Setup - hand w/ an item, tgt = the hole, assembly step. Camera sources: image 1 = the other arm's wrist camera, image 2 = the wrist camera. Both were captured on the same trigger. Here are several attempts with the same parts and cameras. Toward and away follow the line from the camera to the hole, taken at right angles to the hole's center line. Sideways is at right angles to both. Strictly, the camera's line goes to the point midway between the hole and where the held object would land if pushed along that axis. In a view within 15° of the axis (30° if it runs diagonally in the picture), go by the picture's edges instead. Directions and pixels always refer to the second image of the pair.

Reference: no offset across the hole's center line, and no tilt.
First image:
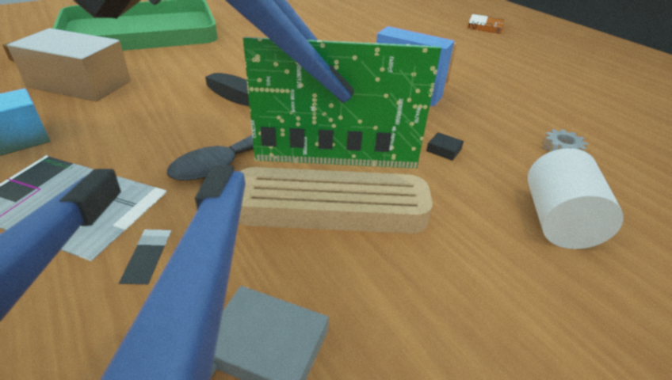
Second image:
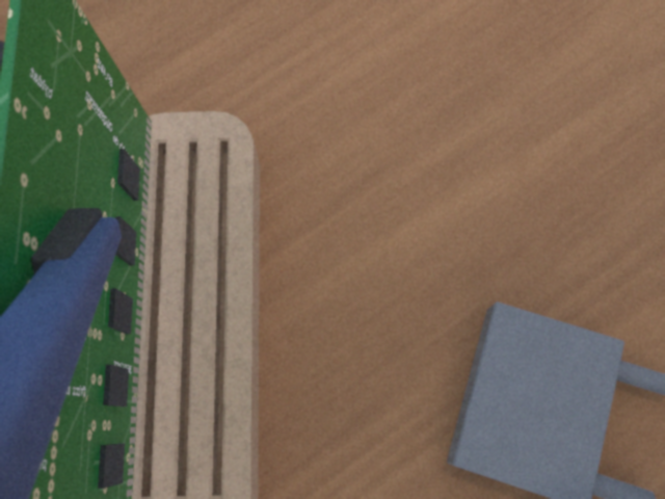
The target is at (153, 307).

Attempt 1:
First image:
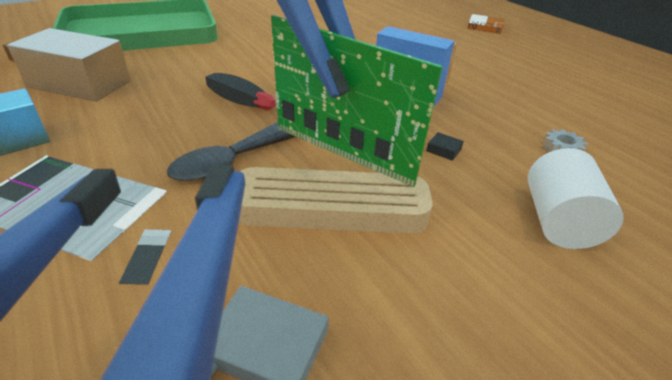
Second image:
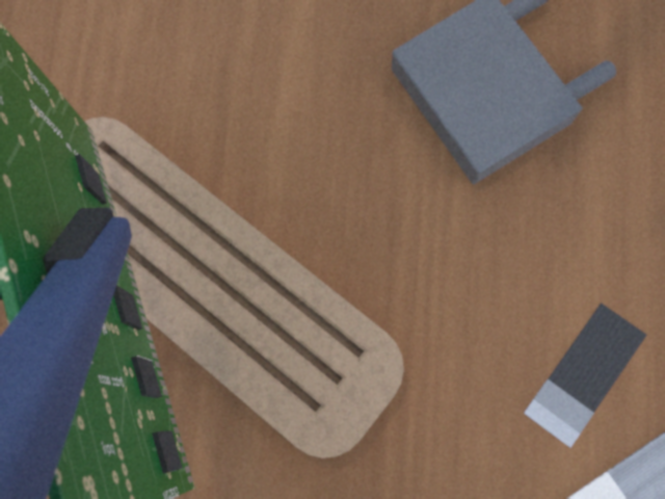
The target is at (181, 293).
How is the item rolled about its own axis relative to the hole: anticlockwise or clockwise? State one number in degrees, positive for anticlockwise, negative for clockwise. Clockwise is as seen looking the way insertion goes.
-31

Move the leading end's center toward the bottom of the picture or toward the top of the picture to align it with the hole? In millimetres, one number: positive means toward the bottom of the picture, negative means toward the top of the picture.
-5

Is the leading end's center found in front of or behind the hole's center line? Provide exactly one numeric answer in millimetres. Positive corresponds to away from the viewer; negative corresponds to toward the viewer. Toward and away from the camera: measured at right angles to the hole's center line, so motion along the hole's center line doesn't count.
5
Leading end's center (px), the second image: (136, 298)

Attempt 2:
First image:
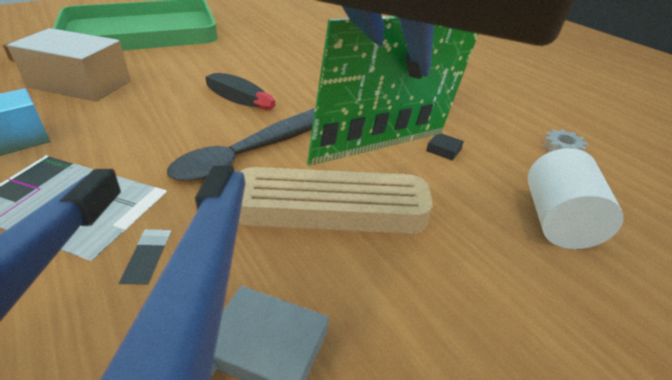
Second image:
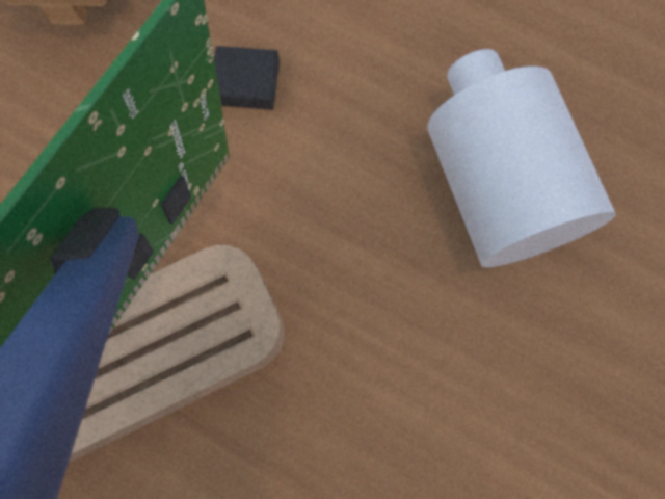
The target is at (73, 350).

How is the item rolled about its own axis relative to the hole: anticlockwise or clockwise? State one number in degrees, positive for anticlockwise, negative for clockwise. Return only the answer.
35

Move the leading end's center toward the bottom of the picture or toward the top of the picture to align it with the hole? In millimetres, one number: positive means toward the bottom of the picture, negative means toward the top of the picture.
13

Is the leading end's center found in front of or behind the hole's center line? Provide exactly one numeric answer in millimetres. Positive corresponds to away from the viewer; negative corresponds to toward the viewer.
-17
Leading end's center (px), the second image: (124, 306)
